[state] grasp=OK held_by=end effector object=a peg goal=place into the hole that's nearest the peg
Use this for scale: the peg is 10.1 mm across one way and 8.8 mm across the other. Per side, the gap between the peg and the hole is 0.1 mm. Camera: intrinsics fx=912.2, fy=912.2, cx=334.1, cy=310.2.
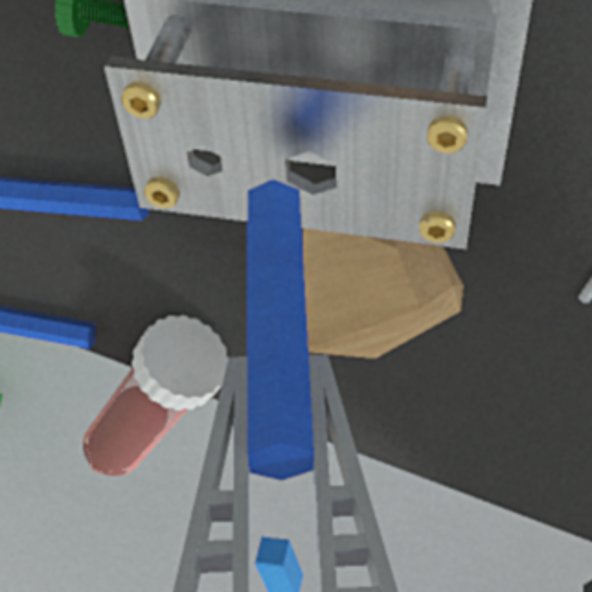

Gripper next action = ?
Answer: Tilt the peg's back end 14° to the left and 4° away from the viewer, pivoting on its tip. Twist it 3° anticlockwise, as seen from its back end. Shift the peg 4.7 mm to the right. Then push it straight in.
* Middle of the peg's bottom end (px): (273, 200)
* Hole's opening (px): (310, 174)
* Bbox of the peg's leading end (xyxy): [247, 180, 299, 220]
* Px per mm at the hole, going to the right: 5.7
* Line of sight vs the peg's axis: 44°
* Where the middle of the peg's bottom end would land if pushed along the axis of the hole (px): (284, 166)
